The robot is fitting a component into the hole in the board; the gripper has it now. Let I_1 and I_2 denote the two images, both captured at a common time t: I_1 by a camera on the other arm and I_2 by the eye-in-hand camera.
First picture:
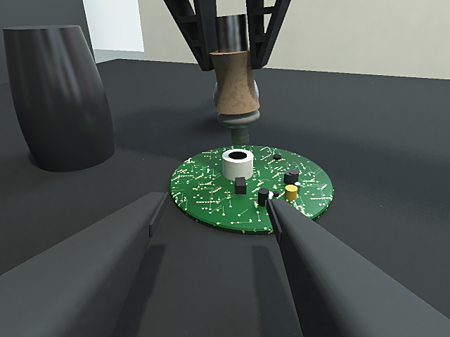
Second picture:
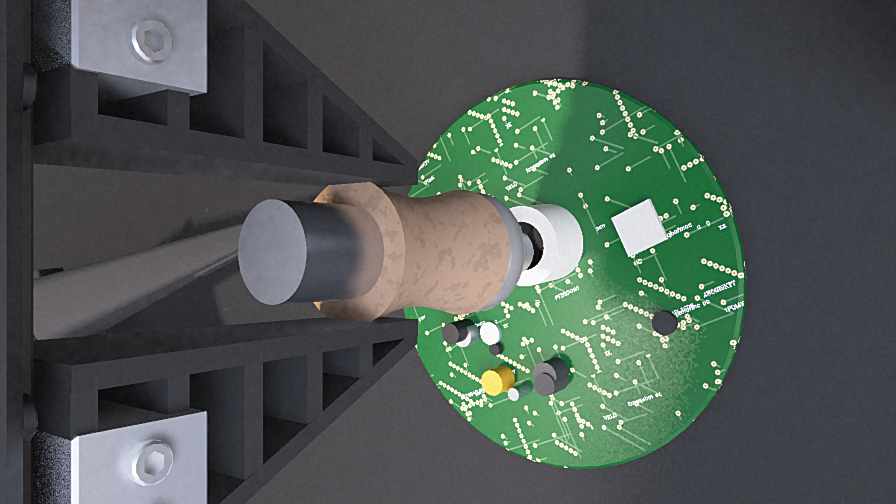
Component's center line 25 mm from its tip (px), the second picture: [451, 252]
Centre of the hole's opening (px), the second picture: [522, 246]
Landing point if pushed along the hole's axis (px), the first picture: [240, 153]
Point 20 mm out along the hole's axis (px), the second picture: [476, 253]
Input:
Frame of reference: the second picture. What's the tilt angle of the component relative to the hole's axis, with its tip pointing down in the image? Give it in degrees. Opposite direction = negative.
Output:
5
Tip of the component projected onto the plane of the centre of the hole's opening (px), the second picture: [532, 249]
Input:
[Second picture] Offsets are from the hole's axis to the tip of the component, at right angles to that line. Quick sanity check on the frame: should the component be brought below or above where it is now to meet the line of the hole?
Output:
Above
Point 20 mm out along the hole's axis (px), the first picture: [238, 126]
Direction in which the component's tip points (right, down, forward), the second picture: [0.61, 0.00, 0.79]
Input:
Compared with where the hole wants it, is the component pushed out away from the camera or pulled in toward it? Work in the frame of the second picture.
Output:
Pulled in
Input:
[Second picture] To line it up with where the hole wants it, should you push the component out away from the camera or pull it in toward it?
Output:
Push out
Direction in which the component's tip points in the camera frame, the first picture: [0.10, 0.89, 0.45]
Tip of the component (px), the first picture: [240, 142]
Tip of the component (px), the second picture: [514, 252]
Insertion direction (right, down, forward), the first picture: [0.01, 0.88, 0.48]
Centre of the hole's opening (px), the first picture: [237, 155]
